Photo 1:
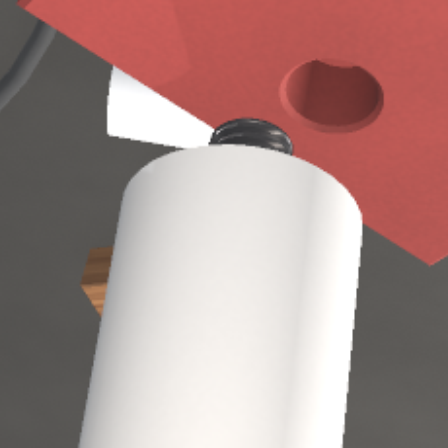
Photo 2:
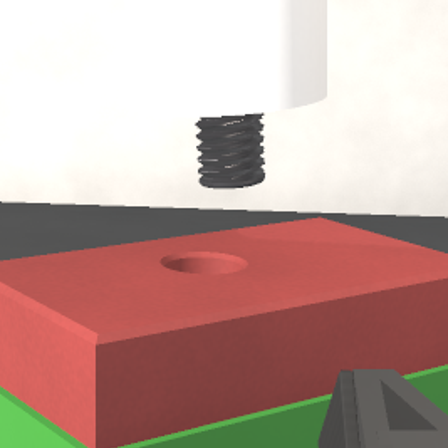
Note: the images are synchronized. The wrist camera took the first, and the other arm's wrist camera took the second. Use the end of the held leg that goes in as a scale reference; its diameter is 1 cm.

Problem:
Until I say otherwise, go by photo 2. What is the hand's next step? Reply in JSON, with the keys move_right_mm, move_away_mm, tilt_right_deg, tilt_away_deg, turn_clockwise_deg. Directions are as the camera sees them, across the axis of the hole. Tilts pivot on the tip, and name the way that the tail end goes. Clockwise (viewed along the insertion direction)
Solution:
{"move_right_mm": -3.4, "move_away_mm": -7.5, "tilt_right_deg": 5, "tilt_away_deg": 1, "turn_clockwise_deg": 0}
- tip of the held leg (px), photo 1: x=251, y=143
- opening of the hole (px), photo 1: x=331, y=97
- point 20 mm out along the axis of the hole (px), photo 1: x=309, y=223
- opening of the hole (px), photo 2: x=204, y=262
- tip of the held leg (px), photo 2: x=231, y=181
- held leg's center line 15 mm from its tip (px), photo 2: x=227, y=71
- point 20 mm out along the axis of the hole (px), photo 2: x=210, y=115
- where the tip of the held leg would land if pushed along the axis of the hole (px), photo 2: x=228, y=250
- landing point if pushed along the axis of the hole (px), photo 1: x=264, y=82
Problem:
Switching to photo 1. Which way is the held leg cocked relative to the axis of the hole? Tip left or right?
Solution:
left
